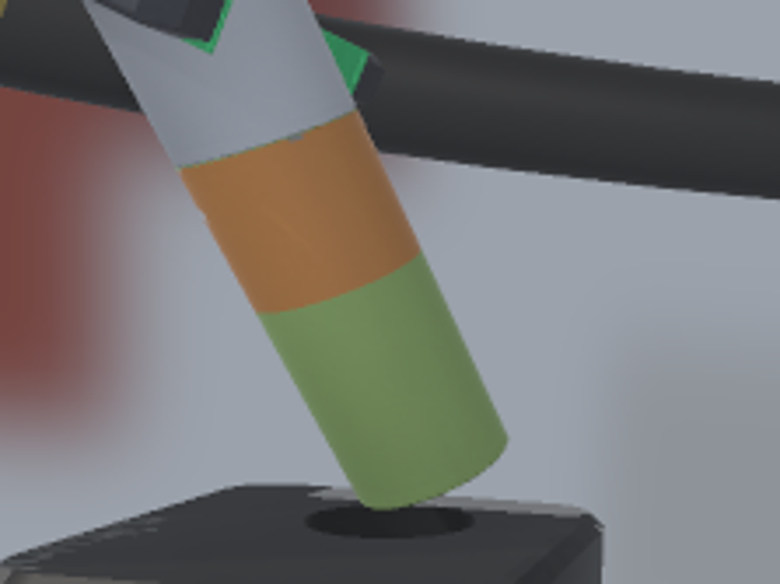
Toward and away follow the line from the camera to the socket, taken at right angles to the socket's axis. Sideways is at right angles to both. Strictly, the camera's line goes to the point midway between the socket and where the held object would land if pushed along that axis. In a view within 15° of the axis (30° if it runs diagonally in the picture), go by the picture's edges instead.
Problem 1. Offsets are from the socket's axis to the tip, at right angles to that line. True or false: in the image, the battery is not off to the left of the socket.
True
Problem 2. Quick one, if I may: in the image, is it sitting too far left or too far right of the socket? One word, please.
right
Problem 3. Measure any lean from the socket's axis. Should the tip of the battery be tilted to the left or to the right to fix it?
The tip should be tilted to the left.
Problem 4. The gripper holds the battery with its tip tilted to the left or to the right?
The tip is tilted to the right.
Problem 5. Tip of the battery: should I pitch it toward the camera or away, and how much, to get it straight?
Toward, 12.8°
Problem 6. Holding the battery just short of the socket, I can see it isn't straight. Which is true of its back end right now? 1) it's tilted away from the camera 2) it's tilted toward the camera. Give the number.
2
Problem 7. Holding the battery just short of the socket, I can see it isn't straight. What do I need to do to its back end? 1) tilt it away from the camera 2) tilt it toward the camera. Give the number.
1
